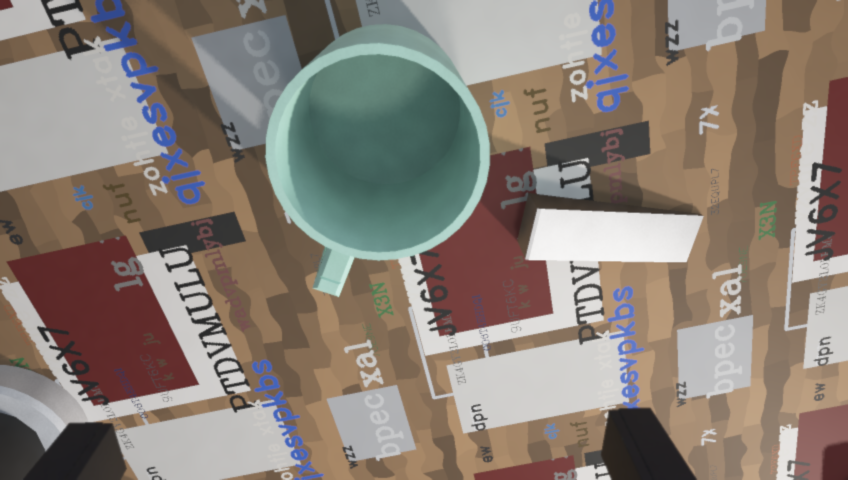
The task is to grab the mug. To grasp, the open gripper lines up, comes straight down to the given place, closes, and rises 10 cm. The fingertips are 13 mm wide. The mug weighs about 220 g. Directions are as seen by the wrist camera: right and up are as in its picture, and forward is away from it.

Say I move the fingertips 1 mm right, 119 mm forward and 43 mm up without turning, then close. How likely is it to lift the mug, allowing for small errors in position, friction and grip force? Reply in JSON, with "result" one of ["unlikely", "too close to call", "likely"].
{"result": "likely"}

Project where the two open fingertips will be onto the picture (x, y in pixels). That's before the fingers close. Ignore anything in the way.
(272, 242) and (517, 238)

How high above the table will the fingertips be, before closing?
64 mm

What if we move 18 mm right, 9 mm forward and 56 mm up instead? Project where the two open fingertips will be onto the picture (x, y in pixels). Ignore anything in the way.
(220, 190) and (667, 184)
